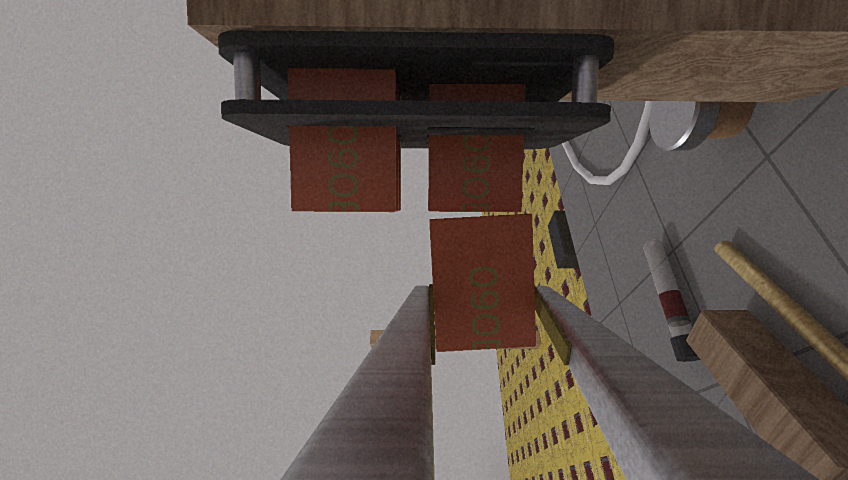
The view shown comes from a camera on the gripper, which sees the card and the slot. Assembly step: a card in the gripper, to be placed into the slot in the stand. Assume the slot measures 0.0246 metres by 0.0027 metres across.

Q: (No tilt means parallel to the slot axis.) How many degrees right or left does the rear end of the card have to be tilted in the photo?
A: 4° left.
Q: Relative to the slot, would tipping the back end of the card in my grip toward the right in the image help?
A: No
